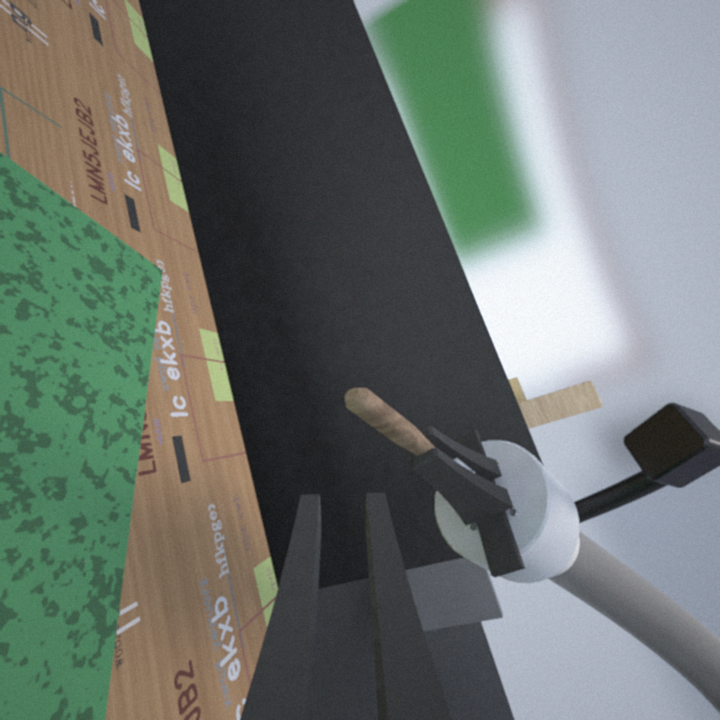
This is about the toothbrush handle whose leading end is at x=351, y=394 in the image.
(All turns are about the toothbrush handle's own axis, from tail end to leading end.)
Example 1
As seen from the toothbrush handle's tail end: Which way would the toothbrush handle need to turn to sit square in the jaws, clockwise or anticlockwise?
Clockwise
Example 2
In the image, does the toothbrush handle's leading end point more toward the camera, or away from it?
Toward
